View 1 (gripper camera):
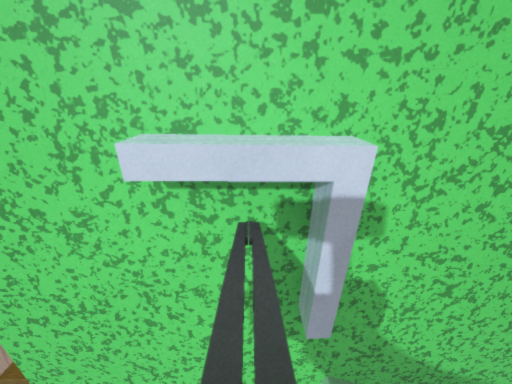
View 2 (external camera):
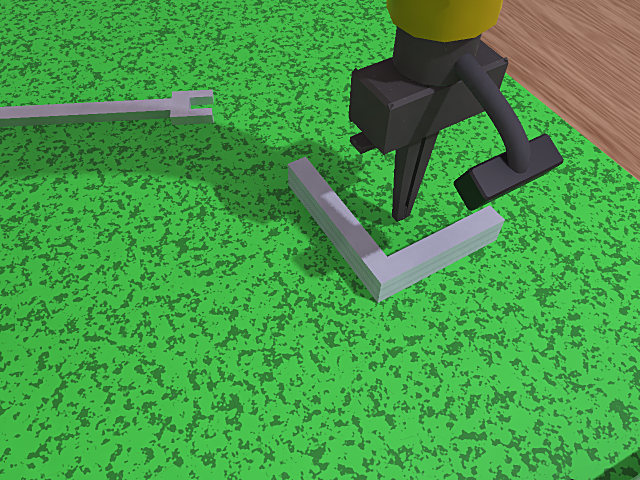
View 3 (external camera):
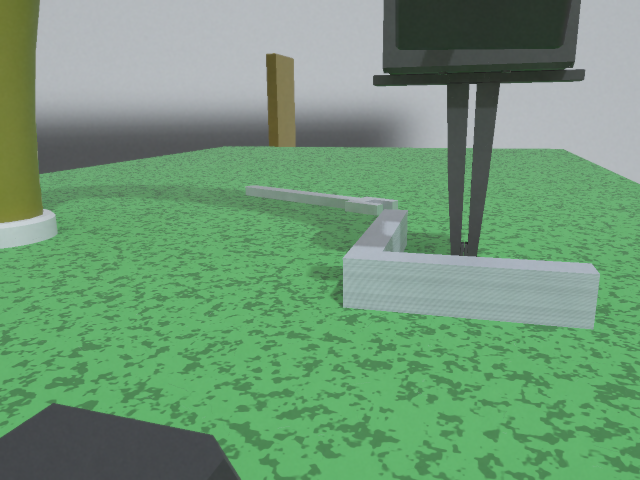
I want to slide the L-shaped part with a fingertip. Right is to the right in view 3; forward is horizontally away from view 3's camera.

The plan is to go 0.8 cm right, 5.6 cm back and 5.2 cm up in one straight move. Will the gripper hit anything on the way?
No
